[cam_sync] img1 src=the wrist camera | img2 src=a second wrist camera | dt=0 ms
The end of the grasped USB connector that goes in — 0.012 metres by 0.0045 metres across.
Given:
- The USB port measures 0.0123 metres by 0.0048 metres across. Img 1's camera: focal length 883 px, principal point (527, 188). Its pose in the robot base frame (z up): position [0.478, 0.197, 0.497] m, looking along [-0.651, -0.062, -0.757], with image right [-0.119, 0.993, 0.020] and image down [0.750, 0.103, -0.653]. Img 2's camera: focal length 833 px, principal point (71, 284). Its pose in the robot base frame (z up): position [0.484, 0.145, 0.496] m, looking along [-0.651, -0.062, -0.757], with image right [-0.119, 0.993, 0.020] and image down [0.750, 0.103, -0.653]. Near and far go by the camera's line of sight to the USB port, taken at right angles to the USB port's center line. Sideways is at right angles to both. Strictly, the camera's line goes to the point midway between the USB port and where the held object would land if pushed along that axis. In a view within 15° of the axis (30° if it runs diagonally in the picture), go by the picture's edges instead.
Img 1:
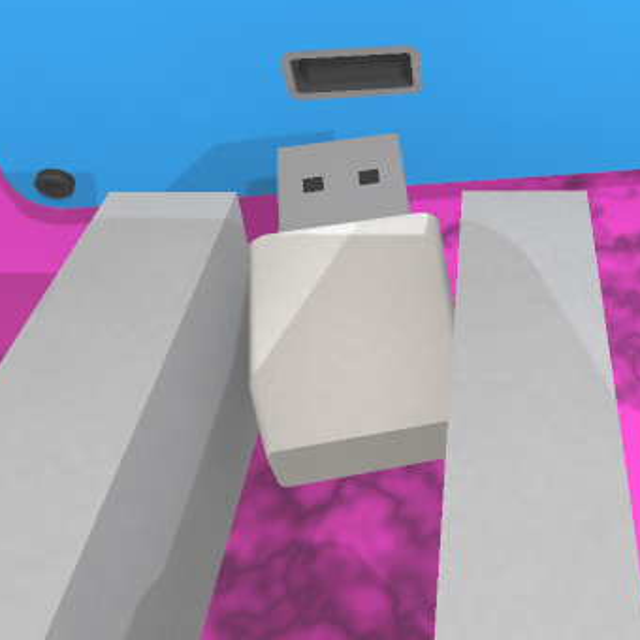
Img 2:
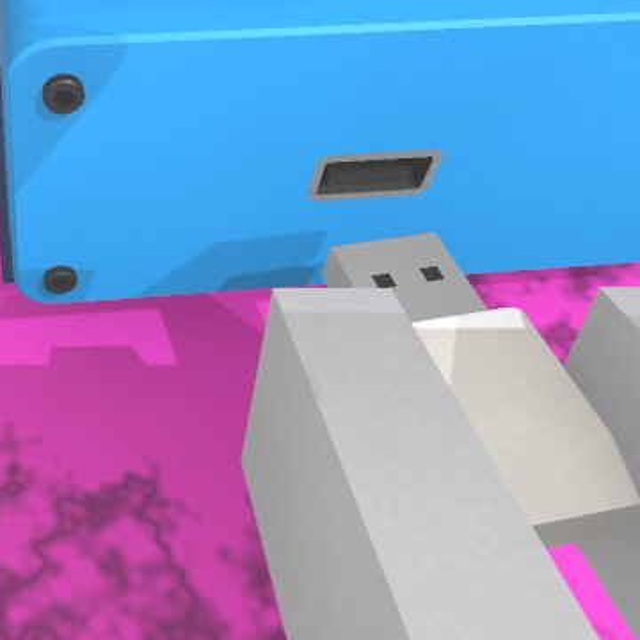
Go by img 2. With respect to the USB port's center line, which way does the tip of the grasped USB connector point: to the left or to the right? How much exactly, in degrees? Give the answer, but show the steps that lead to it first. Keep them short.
Tip at (377, 252)
30 mm back along its center line: (531, 506)
If it were straight, that would be at (500, 511)
The difference has a component of 30.5 px to the right
At about 12.73 px/mm, that's 30.5 / 12.73 = 2.4 mm
Its rear end leans asin(2.4 / 30) = 5° that way, so its tip points to the left
Answer: 5° left

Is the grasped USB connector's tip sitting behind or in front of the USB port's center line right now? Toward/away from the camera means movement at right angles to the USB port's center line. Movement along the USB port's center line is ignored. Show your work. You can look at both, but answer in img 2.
Img 2: tip at (377, 252), USB port at (373, 175)
Img 1: tip at (340, 154), USB port at (352, 73)
Let g be the gap along the axis, d the offset away from img 2's camera, and s the offset to the right in img 2
s ≈ -3.2 mm
In img 2 it looks 7.5 mm out along the axis: 0.75 g + 0.66 d + 0.01 s = 7.5
In img 1 it looks -1.0 mm across the axis (right is positive): 0.67 d + 0.75 s = -1.0
Solving: g = 8.2 mm, d = 2.1 mm
Answer: behind

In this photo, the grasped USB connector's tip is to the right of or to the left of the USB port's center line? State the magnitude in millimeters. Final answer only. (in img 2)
3.2 mm left

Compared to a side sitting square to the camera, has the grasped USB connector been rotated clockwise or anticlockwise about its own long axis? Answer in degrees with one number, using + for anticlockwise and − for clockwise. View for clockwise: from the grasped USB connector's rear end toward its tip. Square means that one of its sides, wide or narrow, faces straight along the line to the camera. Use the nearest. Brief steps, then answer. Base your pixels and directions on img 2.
Across its tip, its midline runs from (324, 259) to (428, 244)
Square to the camera, that would run from (326, 279) to (429, 223)
So it's rolled about 35° clockwise
Answer: -35

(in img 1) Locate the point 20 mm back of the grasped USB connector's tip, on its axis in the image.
(355, 318)

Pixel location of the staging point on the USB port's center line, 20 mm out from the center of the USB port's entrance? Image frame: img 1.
(348, 221)

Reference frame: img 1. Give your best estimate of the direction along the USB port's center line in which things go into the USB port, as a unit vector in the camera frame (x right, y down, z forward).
[-0.11, -0.75, 0.65]

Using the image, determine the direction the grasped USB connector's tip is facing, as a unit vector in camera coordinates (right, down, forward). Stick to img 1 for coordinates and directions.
[-0.20, -0.74, 0.64]

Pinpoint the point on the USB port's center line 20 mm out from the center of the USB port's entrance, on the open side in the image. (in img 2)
(445, 316)

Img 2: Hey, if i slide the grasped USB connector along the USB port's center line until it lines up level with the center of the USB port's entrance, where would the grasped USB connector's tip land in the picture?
(352, 199)

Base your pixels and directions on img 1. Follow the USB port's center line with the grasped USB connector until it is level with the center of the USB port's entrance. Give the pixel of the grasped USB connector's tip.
(342, 98)
